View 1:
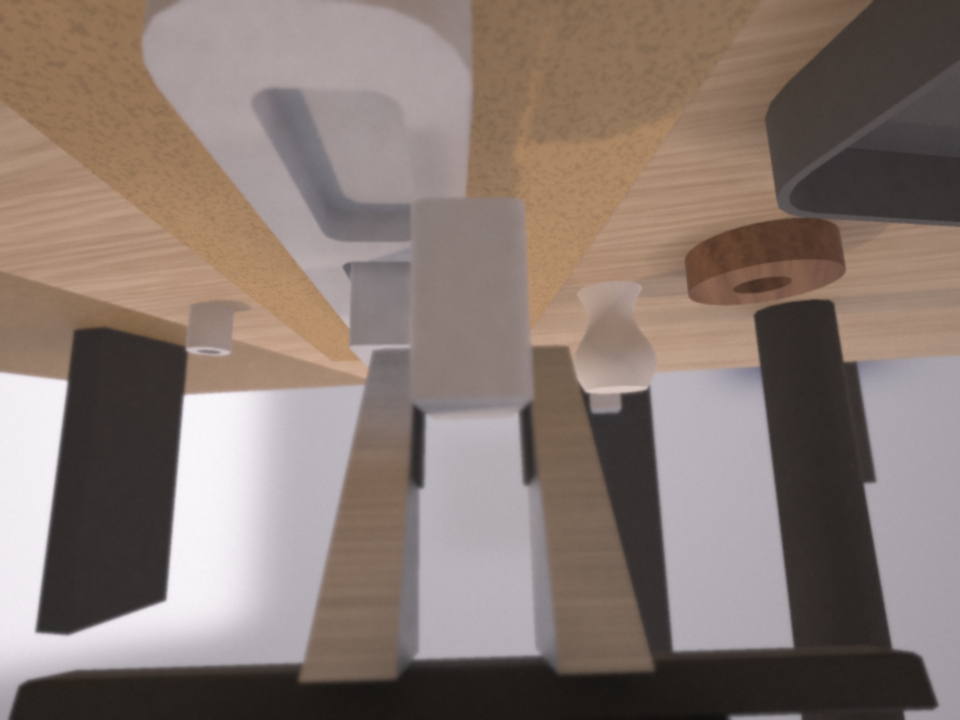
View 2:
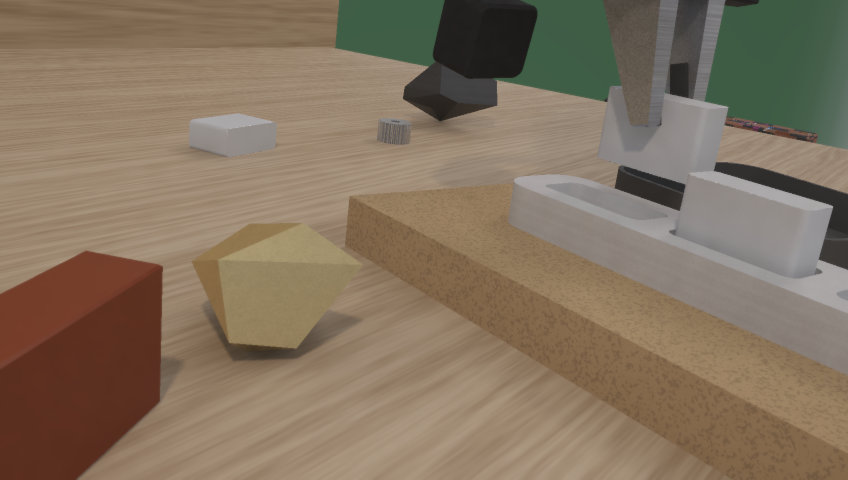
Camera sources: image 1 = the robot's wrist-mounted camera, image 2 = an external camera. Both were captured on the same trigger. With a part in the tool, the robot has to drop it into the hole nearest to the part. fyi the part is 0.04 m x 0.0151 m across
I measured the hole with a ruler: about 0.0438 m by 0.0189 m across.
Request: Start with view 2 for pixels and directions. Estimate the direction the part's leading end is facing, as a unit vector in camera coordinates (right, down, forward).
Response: [-0.11, 0.94, 0.31]
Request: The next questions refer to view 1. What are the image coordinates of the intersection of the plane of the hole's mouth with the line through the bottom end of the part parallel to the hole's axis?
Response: (467, 197)
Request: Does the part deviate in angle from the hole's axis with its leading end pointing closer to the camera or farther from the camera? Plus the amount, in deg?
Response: 0.0 degrees
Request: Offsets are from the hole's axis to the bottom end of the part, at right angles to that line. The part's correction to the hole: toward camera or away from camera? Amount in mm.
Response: Toward camera, 2.0 mm.
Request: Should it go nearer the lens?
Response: Yes
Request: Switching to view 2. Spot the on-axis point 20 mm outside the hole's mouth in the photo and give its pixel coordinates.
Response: (615, 143)
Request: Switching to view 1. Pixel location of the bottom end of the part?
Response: (469, 257)
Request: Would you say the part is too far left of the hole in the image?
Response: No
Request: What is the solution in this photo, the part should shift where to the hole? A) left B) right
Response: A
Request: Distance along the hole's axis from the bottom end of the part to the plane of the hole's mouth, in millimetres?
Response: 10.9 mm
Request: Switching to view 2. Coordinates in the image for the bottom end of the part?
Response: (652, 169)
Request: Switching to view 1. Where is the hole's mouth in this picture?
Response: (354, 185)
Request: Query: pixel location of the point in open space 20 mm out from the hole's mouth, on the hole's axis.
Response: (352, 304)
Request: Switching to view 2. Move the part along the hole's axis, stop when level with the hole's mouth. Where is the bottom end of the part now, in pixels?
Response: (646, 199)
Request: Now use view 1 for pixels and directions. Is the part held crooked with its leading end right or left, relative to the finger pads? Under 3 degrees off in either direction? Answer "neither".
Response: neither
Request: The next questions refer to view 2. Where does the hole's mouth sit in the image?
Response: (604, 200)
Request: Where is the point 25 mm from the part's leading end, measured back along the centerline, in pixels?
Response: (666, 98)
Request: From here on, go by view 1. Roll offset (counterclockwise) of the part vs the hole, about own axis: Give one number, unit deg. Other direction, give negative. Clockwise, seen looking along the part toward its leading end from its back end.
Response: 3.0
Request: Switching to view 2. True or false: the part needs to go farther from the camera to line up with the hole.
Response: False
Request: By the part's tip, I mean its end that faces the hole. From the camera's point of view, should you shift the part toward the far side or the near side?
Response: The near side
